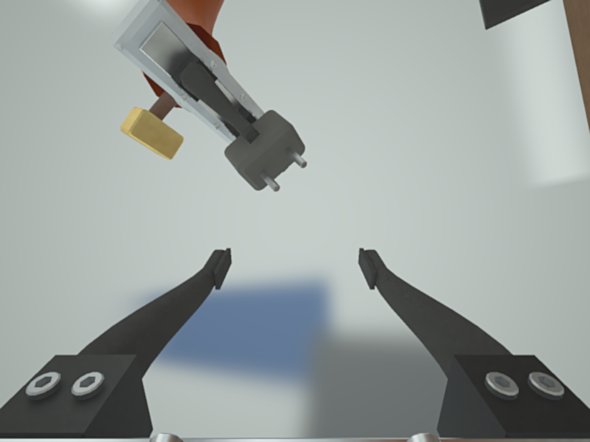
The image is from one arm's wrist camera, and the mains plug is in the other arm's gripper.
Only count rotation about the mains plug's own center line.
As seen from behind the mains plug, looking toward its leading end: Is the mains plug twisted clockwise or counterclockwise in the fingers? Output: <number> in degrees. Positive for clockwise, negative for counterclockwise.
-7
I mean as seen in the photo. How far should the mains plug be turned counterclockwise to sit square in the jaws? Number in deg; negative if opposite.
7
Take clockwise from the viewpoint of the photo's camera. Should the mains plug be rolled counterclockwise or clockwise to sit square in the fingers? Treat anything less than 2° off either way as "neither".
counterclockwise
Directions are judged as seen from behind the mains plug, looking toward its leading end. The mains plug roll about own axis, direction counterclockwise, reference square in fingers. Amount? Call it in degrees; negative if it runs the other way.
7
